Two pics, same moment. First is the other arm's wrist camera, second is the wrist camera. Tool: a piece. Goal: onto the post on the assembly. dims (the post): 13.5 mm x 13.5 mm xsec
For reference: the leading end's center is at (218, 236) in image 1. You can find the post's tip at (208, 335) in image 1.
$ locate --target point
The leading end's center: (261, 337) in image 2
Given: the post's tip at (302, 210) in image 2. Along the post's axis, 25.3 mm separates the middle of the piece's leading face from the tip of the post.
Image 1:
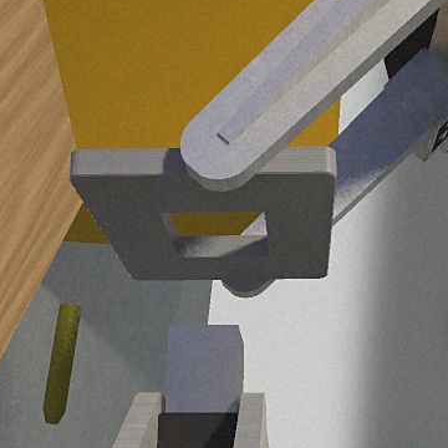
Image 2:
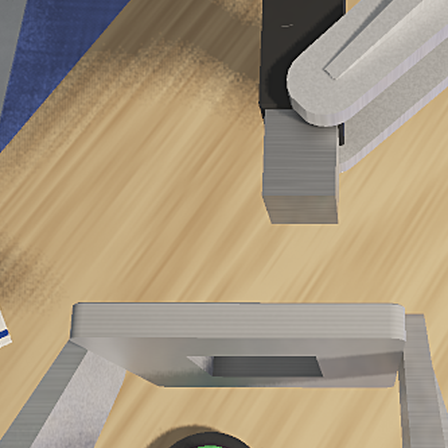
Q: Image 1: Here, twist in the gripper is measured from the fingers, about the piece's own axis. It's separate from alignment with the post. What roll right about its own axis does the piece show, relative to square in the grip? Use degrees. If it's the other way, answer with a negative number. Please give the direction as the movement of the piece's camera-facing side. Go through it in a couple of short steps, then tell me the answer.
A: Across its leading end, its midline runs from (104, 237) to (331, 234)
Square in the fingers, that would run from (104, 237) to (331, 234)
So it's rolled about 0°
=> 0

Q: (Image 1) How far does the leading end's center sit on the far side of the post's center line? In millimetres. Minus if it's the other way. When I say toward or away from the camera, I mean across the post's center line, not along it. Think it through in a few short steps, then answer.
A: Image 1: leading end at (218, 236), post at (208, 335)
Image 2: leading end at (261, 337), post at (302, 210)
Let g be the gap along the axis, d the offset away from image 1's camera, and s the offset to the right in image 1
s ≈ 1.5 mm
In image 1 it looks 22.1 mm out along the axis: 0.95 g - 0.3 d = 22.1
In image 2 it looks -7.0 mm across the axis (right is positive): -0.97 d - 0.23 s = -7.0
Solving: g = 25.4 mm, d = 6.9 mm
=> 6.9

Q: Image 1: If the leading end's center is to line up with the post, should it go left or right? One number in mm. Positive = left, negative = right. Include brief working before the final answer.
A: Leading end at (218, 236), post at (208, 335)
Gap along the axis ≈ 25.3 mm
Pushed straight on, it lands at (215, 345)
Its miss has a component of 7.3 px right
Scale that way ≈ 4.79 px/mm
Offset = 7.3 / 4.79 = 1.5 mm
=> 1.5

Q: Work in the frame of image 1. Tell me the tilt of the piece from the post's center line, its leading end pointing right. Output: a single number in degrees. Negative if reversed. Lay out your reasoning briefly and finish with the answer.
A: Leading end at (218, 236)
10 mm back along its center line: (218, 194)
If it were straight, that would be at (219, 194)
The difference has a component of 0.6 px left
At about 4.47 px/mm, that's 0.6 / 4.47 = 0.1 mm
Its back end leans asin(0.1 / 10) = 1° that way, so its leading end points right
=> 1
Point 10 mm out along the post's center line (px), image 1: (209, 289)
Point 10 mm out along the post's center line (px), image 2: (300, 259)
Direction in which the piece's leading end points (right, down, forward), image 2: [0.00, -0.98, 0.22]
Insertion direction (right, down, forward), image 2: [0.00, -0.97, 0.23]
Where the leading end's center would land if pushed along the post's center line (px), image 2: (265, 209)

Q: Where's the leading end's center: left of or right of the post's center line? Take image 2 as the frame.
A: Left

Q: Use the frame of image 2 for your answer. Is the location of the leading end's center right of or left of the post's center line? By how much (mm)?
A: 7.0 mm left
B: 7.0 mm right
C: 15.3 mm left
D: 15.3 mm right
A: A
